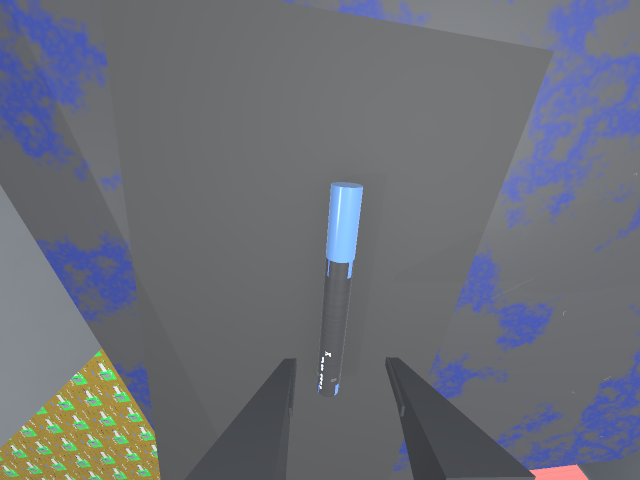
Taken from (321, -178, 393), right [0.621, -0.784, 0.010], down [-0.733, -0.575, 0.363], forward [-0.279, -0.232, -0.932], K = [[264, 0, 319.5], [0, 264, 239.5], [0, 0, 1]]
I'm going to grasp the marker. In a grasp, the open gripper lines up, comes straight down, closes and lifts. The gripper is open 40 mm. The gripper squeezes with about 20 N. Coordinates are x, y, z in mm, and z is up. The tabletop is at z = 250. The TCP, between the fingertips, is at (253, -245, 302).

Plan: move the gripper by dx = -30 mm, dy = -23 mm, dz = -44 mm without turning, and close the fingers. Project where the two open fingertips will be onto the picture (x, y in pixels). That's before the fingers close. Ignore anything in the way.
(302, 352) and (363, 351)

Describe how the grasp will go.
It's held firmly, and lifts cleanly.

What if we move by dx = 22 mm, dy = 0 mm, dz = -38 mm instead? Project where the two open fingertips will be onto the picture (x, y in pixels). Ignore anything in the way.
(324, 285) and (395, 284)
